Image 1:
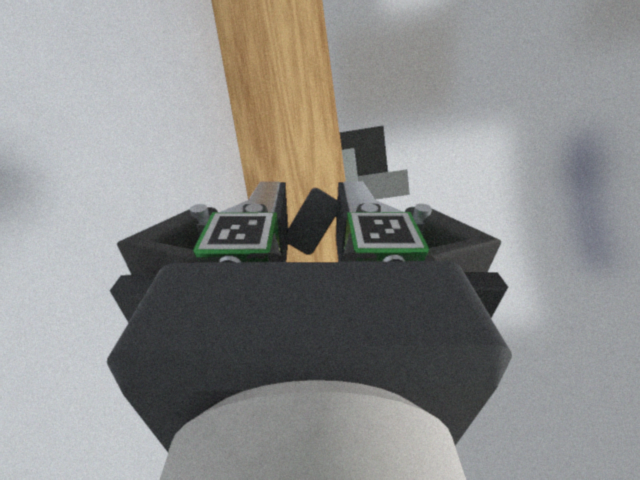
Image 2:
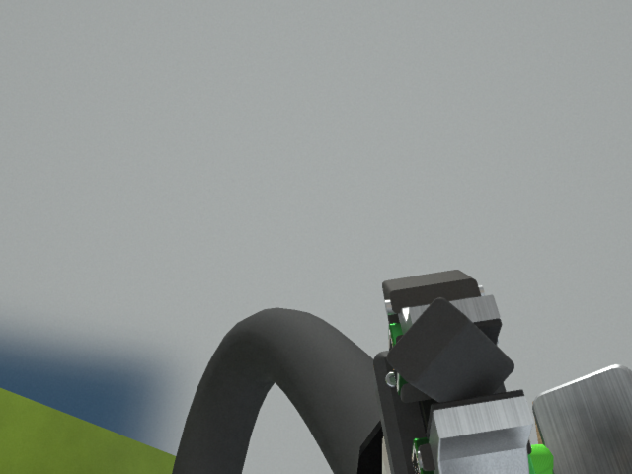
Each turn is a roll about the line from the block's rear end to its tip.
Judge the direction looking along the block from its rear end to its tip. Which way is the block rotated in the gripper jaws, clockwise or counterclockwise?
Clockwise
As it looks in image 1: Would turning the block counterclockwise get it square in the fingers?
Yes
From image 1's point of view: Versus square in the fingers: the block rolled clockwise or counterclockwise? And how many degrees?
32° clockwise
